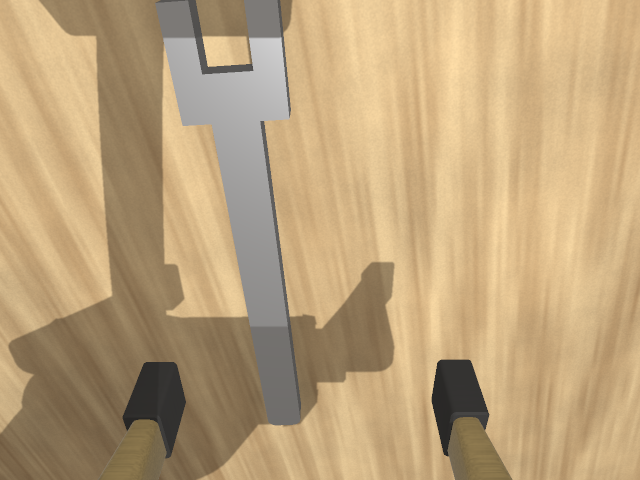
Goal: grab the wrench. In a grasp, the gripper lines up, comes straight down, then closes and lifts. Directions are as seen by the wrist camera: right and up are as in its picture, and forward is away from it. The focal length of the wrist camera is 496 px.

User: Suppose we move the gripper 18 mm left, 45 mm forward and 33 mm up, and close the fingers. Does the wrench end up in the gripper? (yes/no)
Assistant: no
